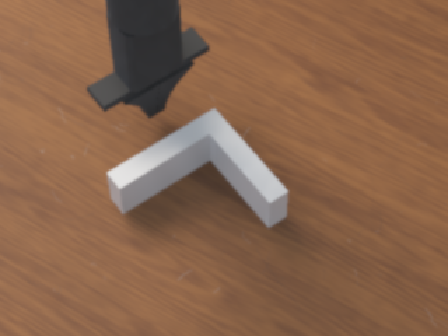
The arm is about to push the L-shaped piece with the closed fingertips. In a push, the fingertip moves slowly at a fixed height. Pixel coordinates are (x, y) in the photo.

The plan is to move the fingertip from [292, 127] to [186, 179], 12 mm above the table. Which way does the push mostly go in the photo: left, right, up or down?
left

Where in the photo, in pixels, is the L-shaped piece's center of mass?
[203, 167]

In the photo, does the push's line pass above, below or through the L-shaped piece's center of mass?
Through it

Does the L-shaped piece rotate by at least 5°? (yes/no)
no
